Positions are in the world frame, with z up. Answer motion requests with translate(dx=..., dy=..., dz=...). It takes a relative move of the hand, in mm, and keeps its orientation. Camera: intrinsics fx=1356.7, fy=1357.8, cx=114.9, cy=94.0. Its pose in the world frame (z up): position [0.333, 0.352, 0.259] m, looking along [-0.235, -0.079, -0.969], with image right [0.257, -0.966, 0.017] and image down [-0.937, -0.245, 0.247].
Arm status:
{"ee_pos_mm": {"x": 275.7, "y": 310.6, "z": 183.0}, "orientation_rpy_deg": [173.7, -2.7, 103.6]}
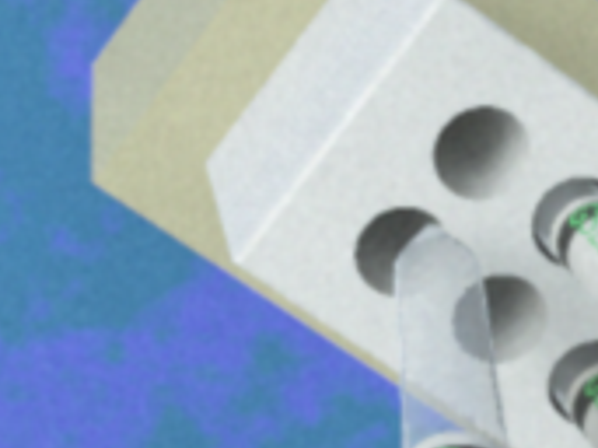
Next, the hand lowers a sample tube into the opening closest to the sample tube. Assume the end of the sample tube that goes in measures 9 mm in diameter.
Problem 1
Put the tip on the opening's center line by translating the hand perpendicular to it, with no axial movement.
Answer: translate(dx=-3.9, dy=1.6, dz=0.0)
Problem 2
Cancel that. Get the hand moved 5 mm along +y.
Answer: translate(dx=0.0, dy=5.0, dz=0.0)
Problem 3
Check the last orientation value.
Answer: [173.7, -2.7, 103.6]
